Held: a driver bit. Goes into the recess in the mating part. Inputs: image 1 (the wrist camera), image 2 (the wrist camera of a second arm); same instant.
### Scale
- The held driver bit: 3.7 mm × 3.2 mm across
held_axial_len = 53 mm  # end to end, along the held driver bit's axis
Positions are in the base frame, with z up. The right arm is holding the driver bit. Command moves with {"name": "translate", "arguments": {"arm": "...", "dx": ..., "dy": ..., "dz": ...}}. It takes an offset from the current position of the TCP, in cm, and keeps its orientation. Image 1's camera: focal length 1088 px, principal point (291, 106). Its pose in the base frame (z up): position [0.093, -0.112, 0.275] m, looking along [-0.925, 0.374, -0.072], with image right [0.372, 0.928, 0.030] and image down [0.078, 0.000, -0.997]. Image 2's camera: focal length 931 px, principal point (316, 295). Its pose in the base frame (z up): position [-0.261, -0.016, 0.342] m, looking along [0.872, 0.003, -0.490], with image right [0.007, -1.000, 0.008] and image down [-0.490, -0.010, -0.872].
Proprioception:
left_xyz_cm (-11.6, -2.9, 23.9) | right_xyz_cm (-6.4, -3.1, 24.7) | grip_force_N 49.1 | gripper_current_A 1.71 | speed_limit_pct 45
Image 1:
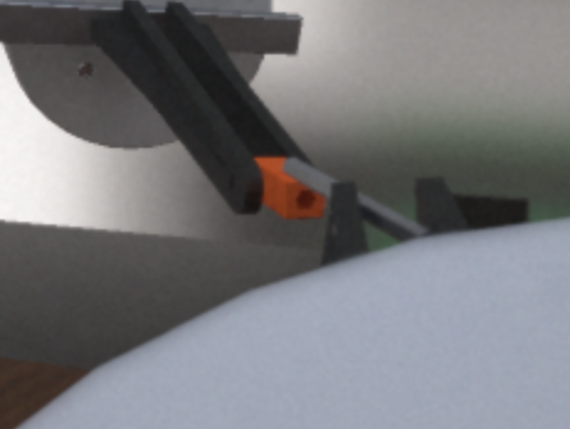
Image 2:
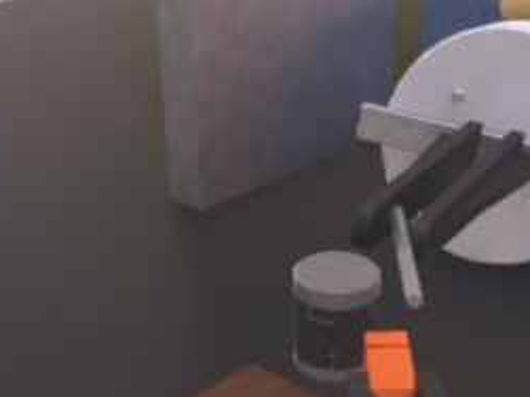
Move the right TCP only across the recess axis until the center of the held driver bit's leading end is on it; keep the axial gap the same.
{"name": "translate", "arguments": {"arm": "right", "dx": -0.1, "dy": 0.6, "dz": -0.8}}
